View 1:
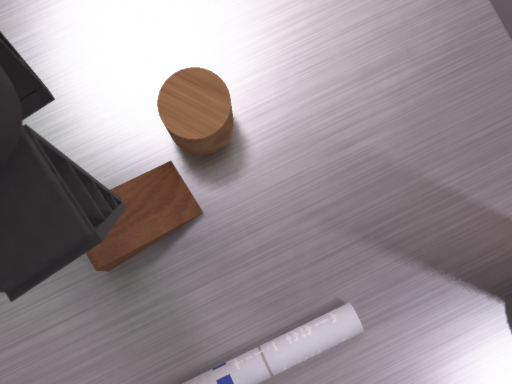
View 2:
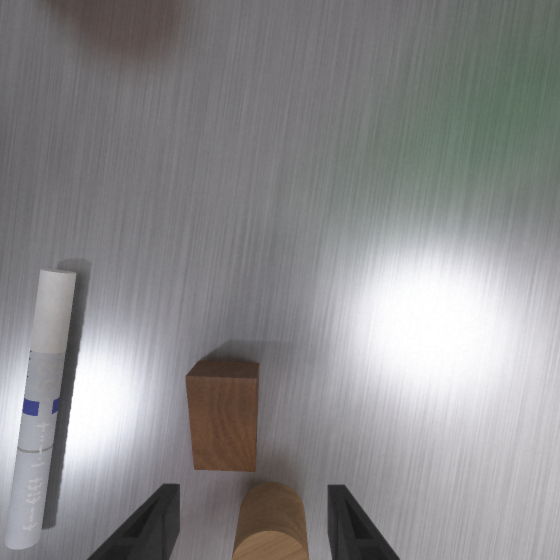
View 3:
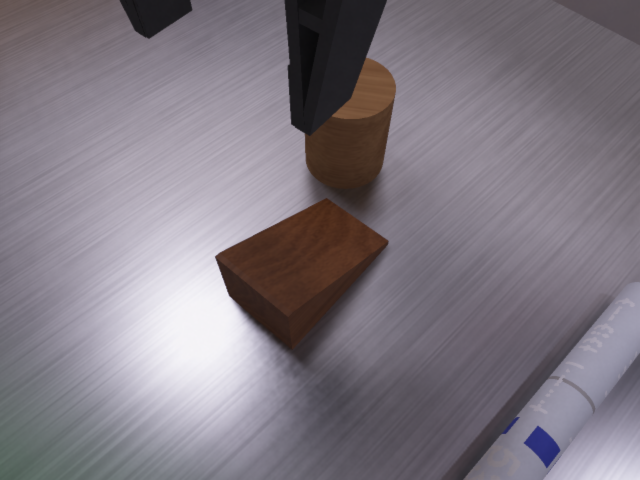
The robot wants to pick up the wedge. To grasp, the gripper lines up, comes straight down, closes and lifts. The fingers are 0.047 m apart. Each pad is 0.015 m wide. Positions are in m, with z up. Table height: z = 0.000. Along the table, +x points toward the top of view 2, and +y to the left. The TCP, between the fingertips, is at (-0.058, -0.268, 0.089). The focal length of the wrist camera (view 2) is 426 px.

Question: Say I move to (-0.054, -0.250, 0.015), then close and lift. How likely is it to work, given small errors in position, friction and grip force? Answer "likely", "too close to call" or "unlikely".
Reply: likely

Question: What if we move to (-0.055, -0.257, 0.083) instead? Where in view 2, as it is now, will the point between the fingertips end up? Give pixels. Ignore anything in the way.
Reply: (223, 486)

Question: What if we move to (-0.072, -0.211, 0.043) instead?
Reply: (129, 476)

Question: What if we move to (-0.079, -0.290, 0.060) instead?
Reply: (316, 516)

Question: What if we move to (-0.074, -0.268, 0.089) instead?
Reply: (253, 555)

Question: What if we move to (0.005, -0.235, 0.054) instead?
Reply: (177, 300)

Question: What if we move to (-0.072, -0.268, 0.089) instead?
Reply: (253, 549)

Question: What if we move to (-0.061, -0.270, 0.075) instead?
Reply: (262, 493)

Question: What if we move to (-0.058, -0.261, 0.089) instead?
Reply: (232, 507)
